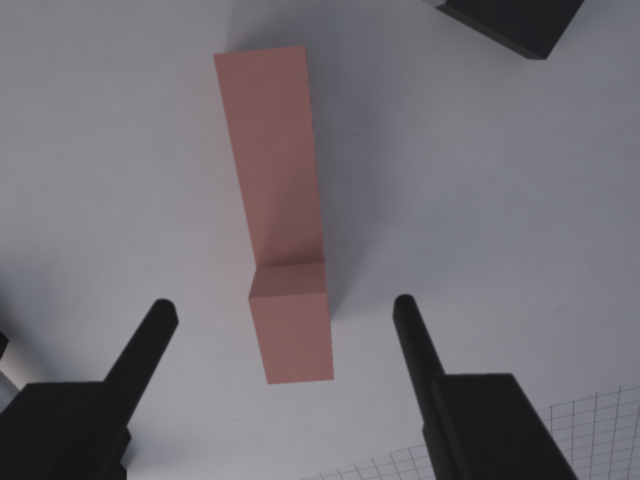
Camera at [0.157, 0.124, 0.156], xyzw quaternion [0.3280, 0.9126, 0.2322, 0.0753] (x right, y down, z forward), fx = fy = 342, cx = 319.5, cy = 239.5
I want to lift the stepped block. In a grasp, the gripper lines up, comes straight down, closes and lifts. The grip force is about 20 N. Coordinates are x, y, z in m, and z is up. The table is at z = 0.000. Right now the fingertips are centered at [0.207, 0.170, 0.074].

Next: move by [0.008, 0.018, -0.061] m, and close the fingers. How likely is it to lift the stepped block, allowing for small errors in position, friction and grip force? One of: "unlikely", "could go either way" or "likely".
likely
